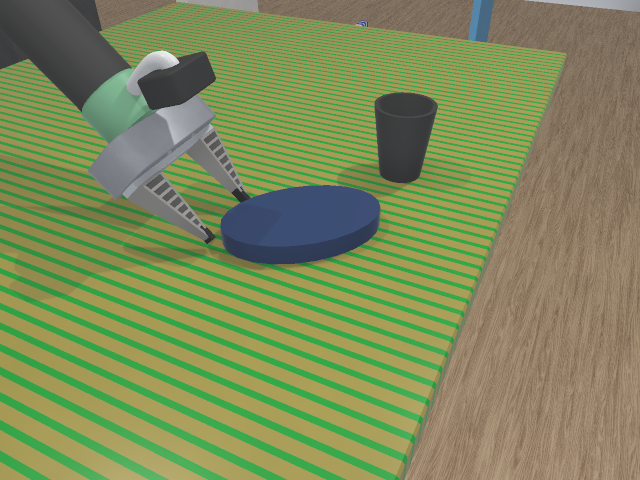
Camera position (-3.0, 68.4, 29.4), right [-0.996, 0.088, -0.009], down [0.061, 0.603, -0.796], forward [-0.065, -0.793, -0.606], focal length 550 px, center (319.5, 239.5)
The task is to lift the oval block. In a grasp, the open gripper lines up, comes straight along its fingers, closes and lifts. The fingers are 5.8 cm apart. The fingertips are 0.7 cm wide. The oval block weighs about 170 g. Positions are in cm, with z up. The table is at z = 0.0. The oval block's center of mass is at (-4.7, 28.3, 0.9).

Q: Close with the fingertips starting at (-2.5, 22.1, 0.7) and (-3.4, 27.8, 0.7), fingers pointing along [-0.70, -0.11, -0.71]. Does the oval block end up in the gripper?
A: No.
